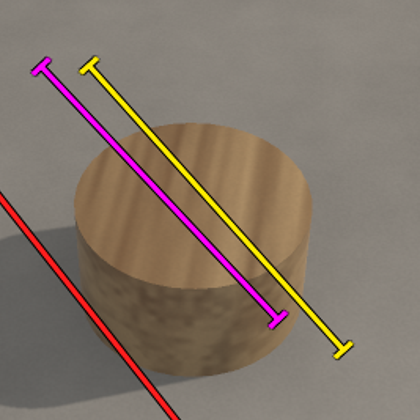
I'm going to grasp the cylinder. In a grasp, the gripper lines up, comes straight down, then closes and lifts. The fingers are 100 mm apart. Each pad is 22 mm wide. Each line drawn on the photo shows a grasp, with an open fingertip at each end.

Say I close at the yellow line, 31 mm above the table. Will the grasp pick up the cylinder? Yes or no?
No
